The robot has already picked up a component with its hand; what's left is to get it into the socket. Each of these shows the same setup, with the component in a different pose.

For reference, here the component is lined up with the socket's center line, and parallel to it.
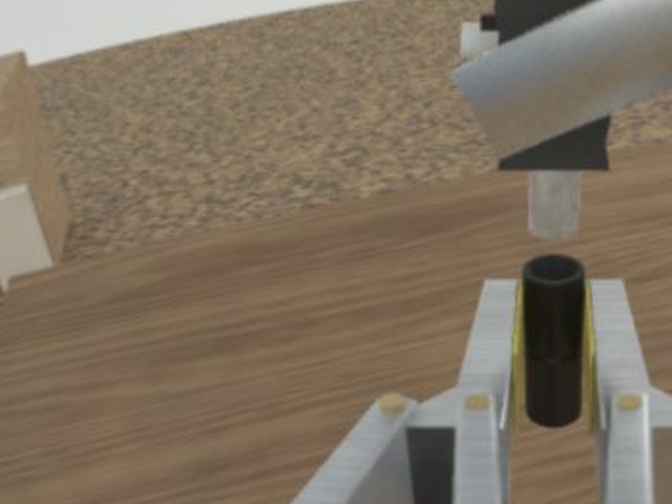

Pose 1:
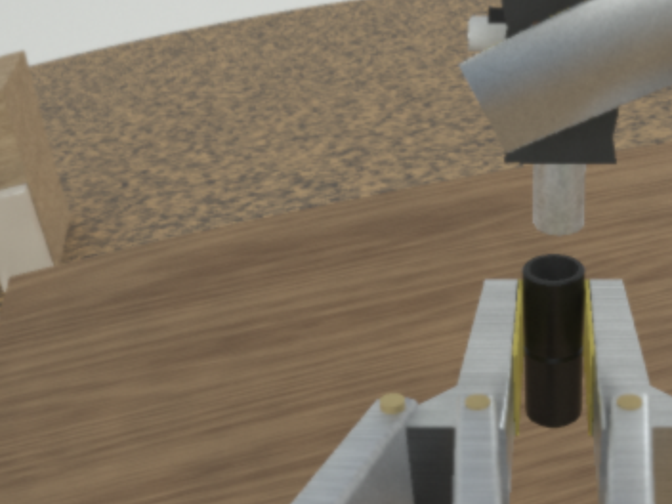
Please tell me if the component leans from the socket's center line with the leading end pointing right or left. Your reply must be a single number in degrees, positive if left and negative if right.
0
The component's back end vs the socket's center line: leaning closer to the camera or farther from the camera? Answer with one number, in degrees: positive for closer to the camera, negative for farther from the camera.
-1
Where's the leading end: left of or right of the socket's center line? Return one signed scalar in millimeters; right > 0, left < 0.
1.2
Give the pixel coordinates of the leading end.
(559, 224)
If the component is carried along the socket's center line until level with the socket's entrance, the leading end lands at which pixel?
(558, 269)
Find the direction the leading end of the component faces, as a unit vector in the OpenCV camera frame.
[-0.01, 0.86, 0.52]

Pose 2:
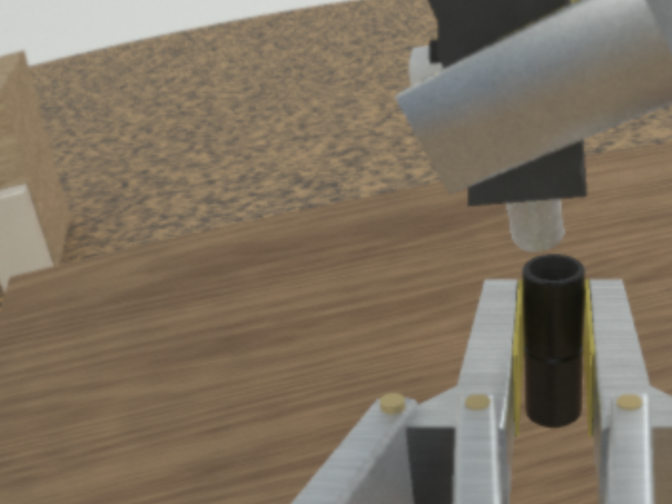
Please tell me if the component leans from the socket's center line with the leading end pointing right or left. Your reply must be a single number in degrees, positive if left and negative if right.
-5
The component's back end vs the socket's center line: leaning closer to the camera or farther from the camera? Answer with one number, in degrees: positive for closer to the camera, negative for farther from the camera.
15
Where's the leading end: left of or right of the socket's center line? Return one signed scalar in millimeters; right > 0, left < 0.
-3.4
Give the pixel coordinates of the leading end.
(538, 235)
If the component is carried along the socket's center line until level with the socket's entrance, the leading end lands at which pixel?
(538, 287)
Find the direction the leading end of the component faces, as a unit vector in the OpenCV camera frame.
[0.09, 0.68, 0.72]

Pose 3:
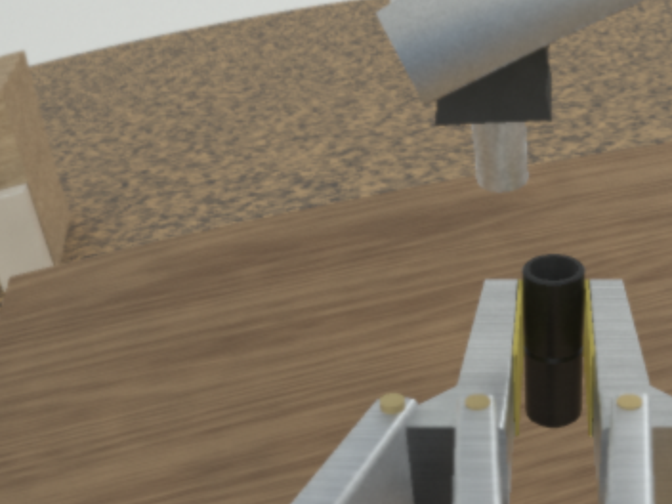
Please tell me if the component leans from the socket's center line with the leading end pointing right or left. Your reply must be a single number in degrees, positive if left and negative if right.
-3
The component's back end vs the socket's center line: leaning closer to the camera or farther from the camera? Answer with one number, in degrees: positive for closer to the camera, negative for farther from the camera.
5
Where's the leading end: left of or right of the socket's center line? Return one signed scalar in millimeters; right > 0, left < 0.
-11.1
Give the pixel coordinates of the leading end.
(502, 180)
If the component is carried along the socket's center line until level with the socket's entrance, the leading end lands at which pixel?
(505, 271)
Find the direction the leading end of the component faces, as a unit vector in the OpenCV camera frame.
[0.04, 0.79, 0.61]

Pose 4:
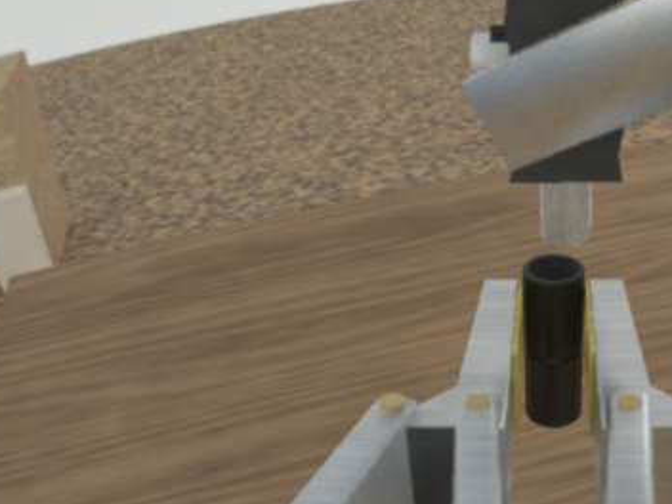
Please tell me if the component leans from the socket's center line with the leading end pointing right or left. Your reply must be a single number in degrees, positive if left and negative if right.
-1
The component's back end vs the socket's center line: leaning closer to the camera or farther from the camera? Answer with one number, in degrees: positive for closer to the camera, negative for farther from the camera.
3
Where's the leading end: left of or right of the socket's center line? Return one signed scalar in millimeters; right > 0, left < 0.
2.9
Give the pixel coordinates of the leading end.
(566, 235)
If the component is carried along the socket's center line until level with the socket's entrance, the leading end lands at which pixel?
(565, 270)
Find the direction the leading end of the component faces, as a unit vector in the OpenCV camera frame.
[0.01, 0.82, 0.58]

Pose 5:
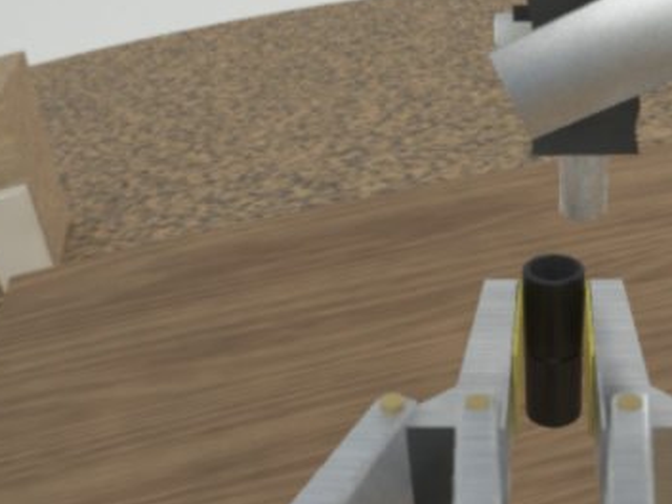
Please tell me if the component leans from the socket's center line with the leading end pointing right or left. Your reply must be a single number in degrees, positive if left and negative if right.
-1
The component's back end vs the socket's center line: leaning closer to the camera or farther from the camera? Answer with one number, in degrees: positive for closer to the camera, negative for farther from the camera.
2
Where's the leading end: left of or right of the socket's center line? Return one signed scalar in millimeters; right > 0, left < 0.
6.8
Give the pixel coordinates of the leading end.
(583, 209)
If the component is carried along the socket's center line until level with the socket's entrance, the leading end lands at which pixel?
(582, 250)
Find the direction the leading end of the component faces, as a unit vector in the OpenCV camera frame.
[0.01, 0.83, 0.56]

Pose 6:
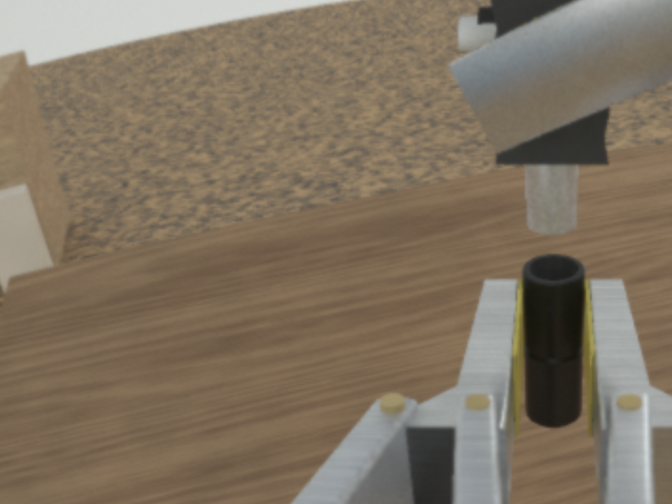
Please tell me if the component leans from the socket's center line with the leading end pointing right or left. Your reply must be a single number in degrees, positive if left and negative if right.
0
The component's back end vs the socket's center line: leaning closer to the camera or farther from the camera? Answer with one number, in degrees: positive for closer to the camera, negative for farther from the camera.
0
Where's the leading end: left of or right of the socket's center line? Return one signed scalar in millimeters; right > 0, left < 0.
-0.3
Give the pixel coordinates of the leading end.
(552, 224)
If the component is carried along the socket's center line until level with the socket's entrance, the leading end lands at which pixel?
(552, 271)
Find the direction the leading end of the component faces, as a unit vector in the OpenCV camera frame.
[0.00, 0.85, 0.53]

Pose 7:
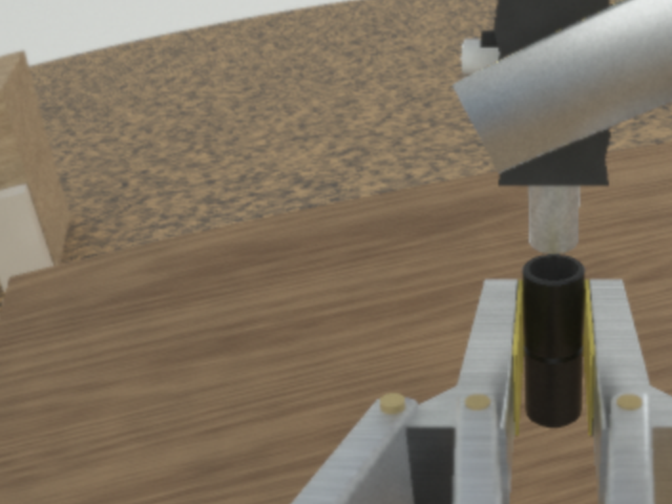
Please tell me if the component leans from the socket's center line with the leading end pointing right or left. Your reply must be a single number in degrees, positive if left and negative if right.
0
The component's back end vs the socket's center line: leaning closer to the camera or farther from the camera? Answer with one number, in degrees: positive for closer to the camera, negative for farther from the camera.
0
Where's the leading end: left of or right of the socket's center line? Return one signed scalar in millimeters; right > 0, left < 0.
0.0
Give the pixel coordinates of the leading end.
(553, 242)
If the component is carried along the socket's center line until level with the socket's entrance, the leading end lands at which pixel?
(553, 268)
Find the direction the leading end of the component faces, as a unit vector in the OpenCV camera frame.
[0.00, 0.85, 0.53]
